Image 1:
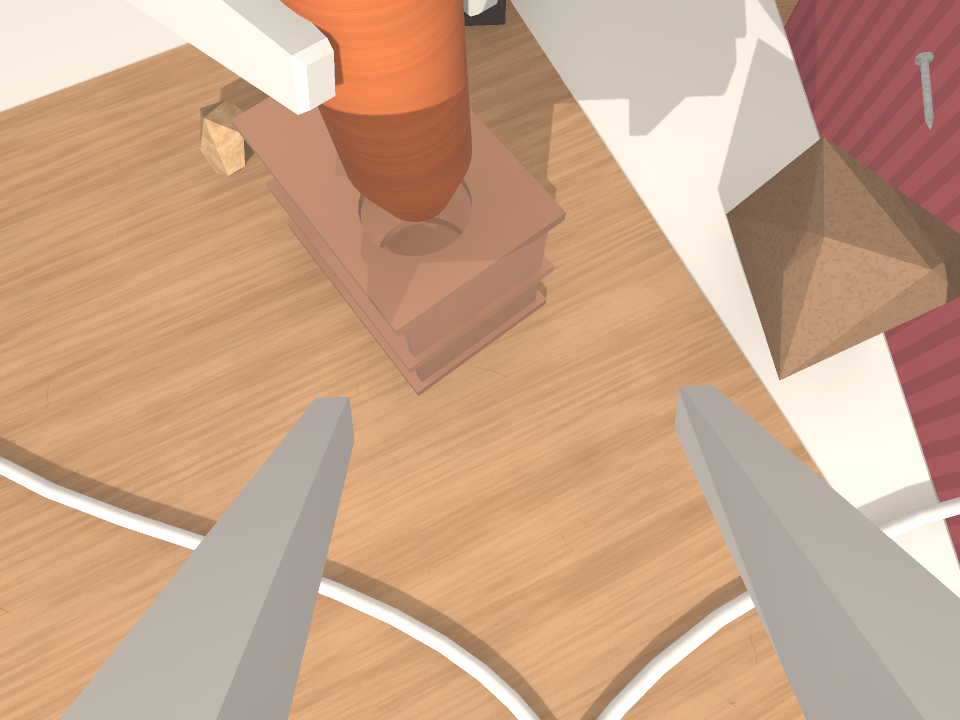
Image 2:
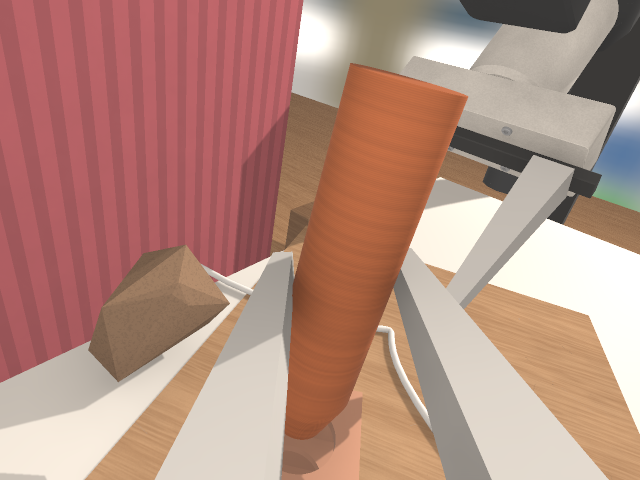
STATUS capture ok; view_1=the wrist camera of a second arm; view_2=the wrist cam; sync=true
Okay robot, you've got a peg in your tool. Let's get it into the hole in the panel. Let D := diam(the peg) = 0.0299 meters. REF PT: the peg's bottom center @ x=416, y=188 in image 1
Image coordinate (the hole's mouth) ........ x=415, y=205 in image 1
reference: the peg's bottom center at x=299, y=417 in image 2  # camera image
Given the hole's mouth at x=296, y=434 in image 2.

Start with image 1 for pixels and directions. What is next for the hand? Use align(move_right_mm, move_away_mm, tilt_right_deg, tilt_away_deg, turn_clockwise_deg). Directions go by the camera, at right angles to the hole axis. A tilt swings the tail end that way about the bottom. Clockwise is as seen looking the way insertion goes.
align(-1.0, 0.6, 2, 5, 0)
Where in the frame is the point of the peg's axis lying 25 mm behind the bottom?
x=402, y=132
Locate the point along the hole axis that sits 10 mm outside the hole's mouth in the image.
x=411, y=183
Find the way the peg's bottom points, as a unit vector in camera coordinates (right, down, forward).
[0.02, 0.24, 0.97]
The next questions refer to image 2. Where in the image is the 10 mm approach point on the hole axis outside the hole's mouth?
x=300, y=417
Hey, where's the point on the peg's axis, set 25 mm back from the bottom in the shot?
x=314, y=369
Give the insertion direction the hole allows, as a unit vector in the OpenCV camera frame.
[-0.17, 0.86, 0.48]
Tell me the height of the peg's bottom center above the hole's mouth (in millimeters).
9
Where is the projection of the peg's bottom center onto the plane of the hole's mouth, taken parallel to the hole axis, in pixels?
x=295, y=431
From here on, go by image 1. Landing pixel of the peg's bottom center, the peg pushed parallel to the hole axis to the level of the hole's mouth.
x=419, y=206
